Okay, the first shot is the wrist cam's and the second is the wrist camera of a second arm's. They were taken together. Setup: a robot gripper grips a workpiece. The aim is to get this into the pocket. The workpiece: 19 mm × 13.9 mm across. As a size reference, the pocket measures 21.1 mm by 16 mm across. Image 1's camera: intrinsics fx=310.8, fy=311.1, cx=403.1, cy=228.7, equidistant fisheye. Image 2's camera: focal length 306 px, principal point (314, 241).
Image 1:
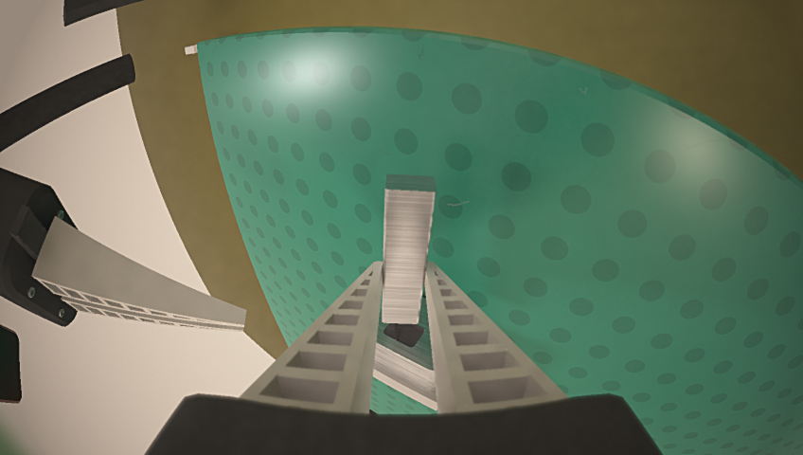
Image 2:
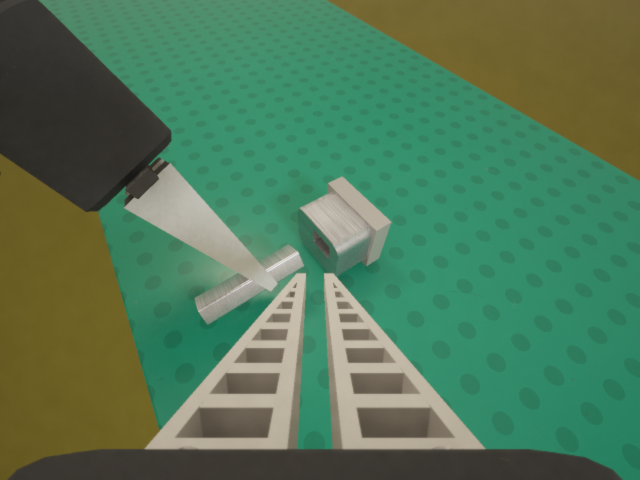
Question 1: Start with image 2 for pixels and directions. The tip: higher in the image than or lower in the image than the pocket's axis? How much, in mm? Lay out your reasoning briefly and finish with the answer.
Tip at (296, 255), pocket at (321, 244)
Gap along the axis ≈ 22.8 mm
Pushed straight in, it lands at (321, 240)
Its miss has a component of 3.0 px up in the image
Scale that way ≈ 1.29 px/mm
Offset = 3.0 / 1.29 = 2.3 mm
=> higher, 2.3 mm

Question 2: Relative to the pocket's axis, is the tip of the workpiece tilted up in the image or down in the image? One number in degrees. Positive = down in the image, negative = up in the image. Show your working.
Tip at (296, 255)
50 mm back along its center line: (235, 290)
If it were straight, that would be at (235, 289)
The difference has a component of 1.1 px down in the image
At about 1.45 px/mm, that's 1.1 / 1.45 = 0.8 mm
Its rear end leans asin(0.8 / 50) = 1° that way, so its tip points up in the image
=> -1

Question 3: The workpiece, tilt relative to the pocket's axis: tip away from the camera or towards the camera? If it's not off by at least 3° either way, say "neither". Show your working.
If it were straight, the workpiece would be seen about 74° from end-on
It's seen about 79° from end-on
Its rear end leans 79 - 74 = 5° away from the camera, so its tip points towards the camera
=> towards

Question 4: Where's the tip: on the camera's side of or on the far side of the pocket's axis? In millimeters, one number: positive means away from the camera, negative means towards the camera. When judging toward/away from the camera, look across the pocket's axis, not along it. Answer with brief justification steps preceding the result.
Image 2: tip at (296, 255), pocket at (321, 244)
Image 1: tip at (400, 313), pocket at (404, 331)
Let g be the gap along the axis, d the offset away from image 2's camera, and s the offset downward in image 2
s ≈ -2.3 mm
In image 2 it looks 20.0 mm out along the axis: 0.93 g + 0.36 d = 20.0
In image 1 it looks -1.9 mm across the axis (right is positive): 0.87 d - 0.5 s = -1.9
Solving: g = 22.9 mm, d = -3.5 mm
=> -3.5

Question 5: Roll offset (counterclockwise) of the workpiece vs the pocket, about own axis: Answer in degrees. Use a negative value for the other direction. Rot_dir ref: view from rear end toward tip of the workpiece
31

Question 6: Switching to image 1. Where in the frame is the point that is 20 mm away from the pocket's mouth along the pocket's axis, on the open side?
(404, 310)

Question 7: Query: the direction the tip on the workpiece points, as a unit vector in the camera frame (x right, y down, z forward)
[-0.06, 0.82, 0.57]

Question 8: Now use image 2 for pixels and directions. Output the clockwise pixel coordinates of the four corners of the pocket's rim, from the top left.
(313, 229), (329, 247), (328, 259), (313, 241)

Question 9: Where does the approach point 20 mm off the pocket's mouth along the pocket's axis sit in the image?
(299, 256)

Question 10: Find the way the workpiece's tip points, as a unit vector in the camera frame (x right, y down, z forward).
[0.83, -0.49, 0.27]

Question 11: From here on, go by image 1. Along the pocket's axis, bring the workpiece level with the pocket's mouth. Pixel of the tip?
(400, 336)

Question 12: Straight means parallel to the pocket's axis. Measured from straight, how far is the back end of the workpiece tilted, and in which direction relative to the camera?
3°, away from the camera

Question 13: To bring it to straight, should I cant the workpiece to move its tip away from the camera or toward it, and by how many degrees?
Tip away from the camera, 3°

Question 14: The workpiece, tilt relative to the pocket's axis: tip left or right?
left

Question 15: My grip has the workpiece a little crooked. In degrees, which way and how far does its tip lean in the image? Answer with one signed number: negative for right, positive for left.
3°
